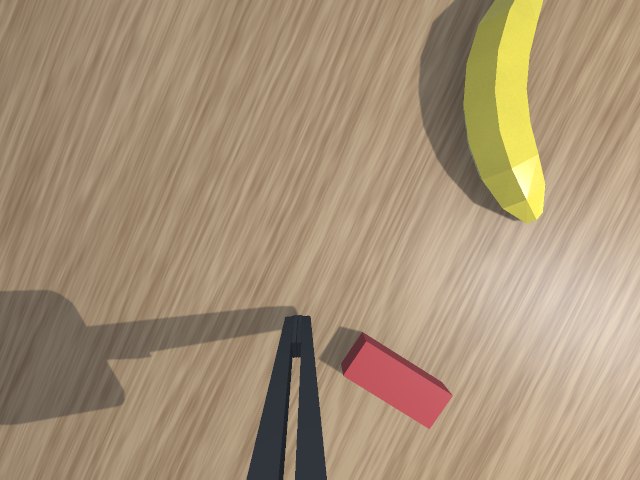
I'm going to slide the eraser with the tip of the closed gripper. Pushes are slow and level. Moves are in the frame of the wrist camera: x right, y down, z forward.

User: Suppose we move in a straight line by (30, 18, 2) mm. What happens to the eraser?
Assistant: It slides along with almost no turn.
